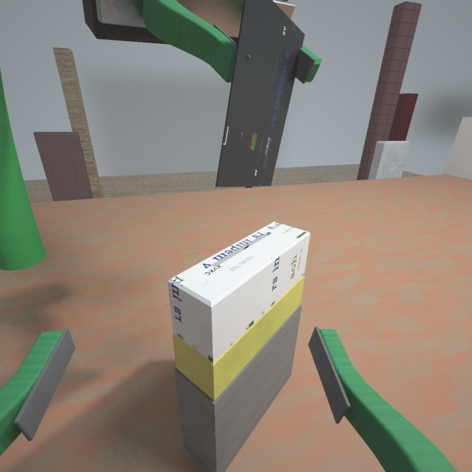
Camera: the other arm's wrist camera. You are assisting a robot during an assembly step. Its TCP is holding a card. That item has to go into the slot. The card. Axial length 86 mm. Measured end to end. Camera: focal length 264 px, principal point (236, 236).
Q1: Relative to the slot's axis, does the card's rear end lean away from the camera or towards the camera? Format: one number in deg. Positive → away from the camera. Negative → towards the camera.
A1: 6.5
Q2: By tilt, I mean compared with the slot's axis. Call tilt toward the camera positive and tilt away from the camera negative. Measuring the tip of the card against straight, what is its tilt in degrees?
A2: +6.5°
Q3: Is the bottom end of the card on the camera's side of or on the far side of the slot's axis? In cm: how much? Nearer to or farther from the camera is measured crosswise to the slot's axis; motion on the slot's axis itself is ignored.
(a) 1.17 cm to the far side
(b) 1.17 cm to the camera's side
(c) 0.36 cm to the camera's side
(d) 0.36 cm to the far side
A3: a
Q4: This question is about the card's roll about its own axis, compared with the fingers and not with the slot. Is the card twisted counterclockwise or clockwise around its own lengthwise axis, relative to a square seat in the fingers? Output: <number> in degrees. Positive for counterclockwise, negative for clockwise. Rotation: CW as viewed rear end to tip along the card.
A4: 13.7
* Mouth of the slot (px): (244, 247)
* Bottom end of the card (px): (246, 186)
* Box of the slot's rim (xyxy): [210, 231, 272, 267]
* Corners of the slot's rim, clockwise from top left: (210, 265), (267, 231), (272, 233), (215, 267)
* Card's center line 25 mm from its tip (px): (255, 142)
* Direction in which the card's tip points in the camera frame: [-0.18, 0.93, 0.33]
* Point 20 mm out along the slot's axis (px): (246, 216)
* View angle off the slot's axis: 62.0°
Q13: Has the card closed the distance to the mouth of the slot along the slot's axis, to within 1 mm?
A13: No
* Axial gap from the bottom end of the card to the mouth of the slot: 3.42 cm
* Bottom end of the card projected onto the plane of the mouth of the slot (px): (245, 238)
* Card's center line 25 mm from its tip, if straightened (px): (248, 141)
